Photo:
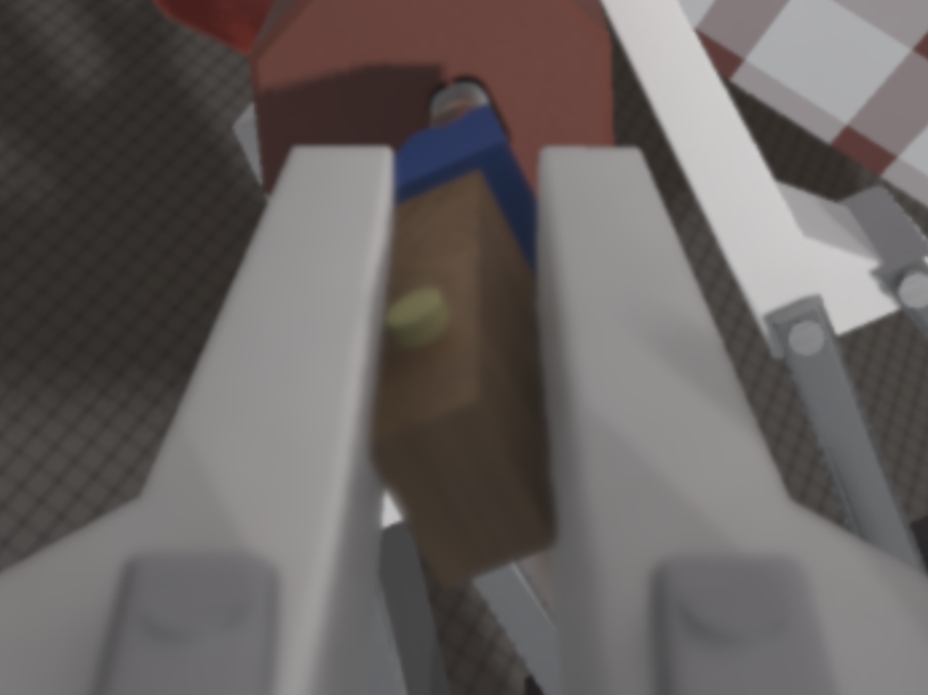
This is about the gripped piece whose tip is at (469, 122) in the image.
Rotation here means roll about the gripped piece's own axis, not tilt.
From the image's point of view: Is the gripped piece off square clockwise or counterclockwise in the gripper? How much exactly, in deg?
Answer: 26° counterclockwise

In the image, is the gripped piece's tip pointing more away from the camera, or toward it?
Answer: away

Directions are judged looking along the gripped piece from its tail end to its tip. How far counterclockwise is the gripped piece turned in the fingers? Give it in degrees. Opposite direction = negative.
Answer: 26
